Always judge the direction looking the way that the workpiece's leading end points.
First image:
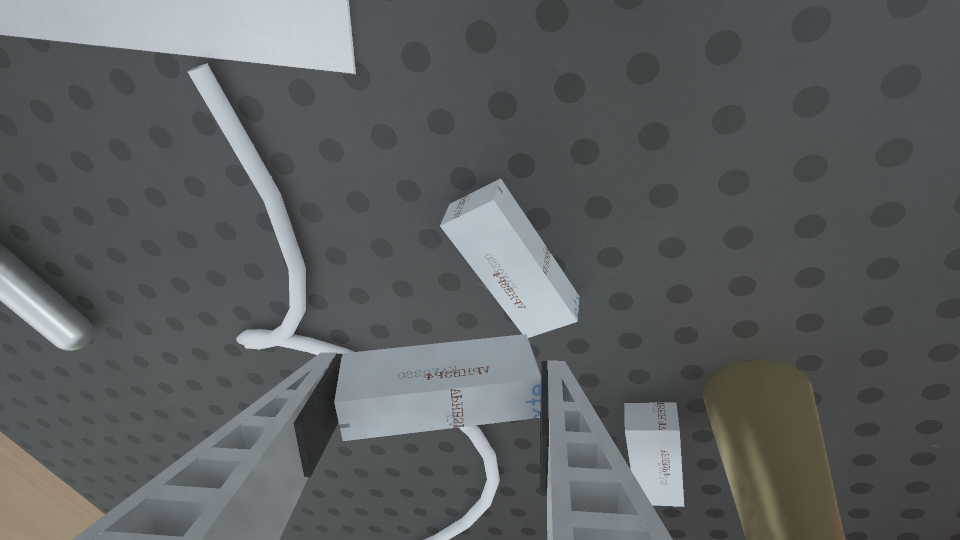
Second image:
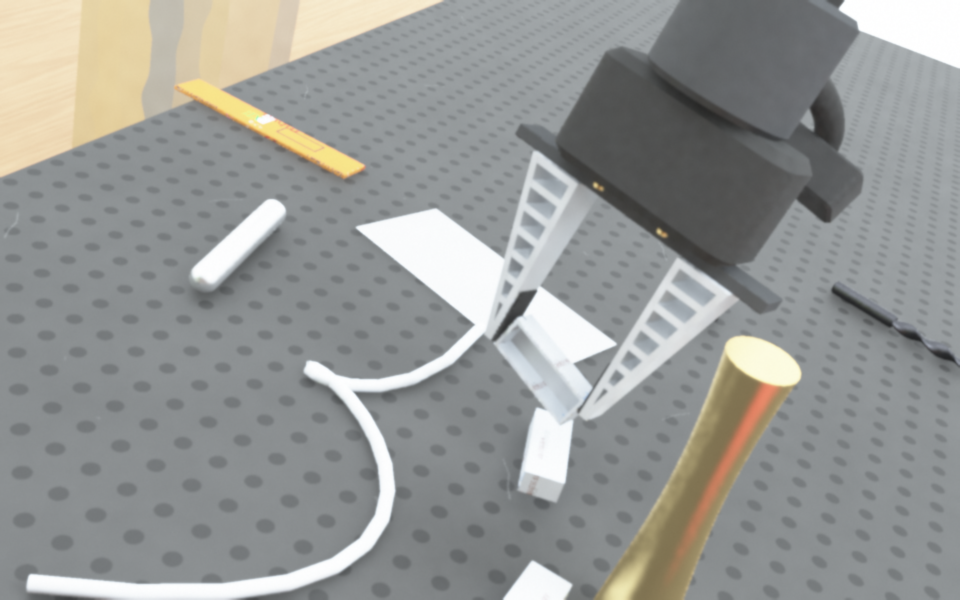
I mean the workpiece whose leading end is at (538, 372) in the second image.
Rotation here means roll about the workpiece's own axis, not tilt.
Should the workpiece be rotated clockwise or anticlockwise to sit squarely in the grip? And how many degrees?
Clockwise, 12.7 deg
